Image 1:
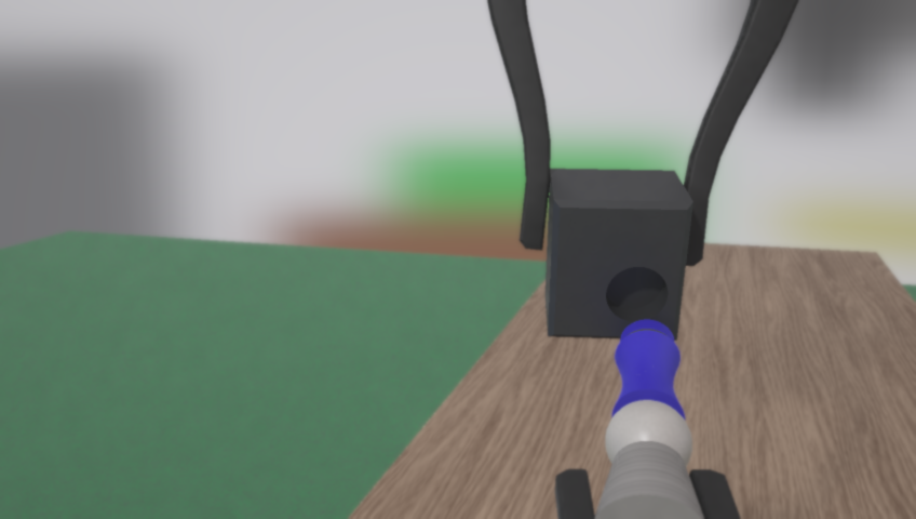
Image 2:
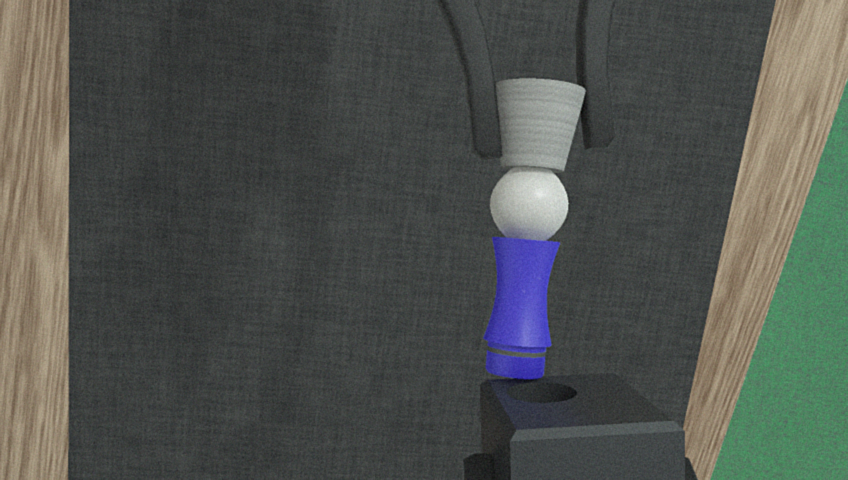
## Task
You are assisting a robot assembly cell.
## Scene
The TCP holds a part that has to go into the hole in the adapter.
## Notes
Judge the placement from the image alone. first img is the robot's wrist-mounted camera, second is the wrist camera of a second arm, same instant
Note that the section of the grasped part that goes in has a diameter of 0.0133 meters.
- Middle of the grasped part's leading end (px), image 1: (647,341)
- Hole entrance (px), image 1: (636,294)
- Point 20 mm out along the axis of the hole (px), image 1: (648,333)
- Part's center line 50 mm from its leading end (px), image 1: (648,480)
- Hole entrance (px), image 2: (541,392)
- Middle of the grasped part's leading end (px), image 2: (514,373)
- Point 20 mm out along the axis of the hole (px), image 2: (539,299)
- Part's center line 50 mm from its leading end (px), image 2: (533,155)
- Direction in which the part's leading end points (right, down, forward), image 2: [-0.09, 1.00, 0.00]
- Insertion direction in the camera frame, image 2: [0.03, 1.00, 0.09]
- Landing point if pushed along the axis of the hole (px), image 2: (514,377)
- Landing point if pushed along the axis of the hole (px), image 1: (646,339)
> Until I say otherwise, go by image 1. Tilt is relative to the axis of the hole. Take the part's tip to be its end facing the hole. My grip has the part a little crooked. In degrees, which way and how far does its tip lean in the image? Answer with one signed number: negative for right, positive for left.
-8°
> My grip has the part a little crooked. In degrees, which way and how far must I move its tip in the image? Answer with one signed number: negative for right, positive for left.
8°
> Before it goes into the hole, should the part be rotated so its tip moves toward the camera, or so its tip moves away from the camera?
It should be rotated so its tip moves away from the camera.
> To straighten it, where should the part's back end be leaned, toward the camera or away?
It should be leaned toward the camera.
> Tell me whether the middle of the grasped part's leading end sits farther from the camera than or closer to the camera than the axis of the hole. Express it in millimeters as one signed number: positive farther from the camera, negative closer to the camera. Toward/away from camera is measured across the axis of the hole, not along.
13
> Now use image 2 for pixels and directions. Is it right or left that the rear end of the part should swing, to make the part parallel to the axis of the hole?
Left
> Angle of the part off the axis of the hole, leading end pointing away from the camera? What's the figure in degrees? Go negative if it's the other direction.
-6
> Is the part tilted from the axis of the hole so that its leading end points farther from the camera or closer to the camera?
Closer
